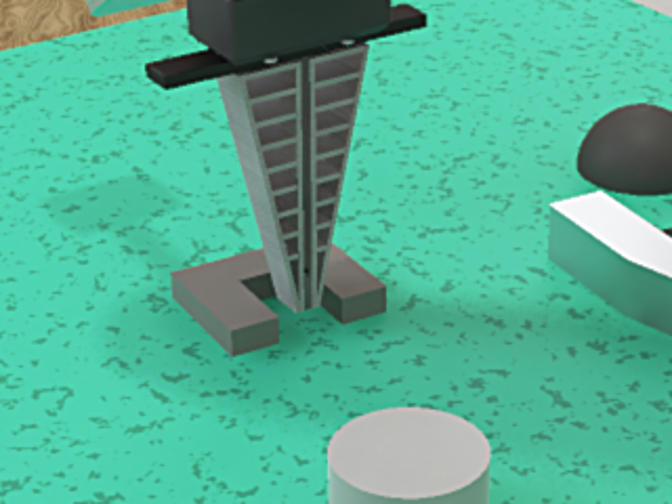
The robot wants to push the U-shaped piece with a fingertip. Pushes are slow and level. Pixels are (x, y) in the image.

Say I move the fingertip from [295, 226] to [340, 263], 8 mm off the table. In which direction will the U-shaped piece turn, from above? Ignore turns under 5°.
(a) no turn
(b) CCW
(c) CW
c
